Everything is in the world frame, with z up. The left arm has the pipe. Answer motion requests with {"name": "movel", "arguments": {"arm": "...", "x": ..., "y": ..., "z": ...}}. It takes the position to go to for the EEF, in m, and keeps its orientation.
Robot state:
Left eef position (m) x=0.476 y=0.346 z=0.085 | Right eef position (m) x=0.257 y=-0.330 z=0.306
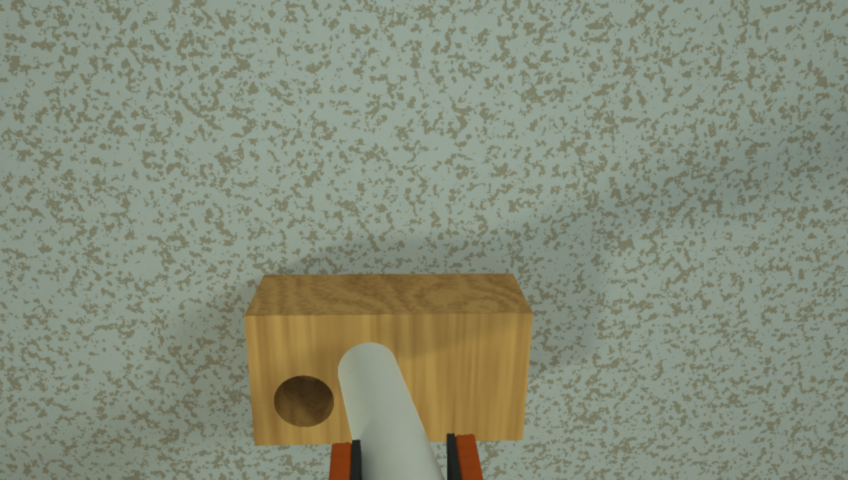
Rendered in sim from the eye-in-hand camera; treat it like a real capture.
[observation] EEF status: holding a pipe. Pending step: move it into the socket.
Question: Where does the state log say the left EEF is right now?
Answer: x=0.476 y=0.346 z=0.085
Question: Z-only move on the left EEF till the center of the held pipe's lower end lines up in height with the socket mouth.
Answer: {"name": "movel", "arguments": {"arm": "left", "x": 0.476, "y": 0.346, "z": 0.075}}
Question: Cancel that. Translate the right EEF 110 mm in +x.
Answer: {"name": "movel", "arguments": {"arm": "right", "x": 0.367, "y": -0.330, "z": 0.306}}
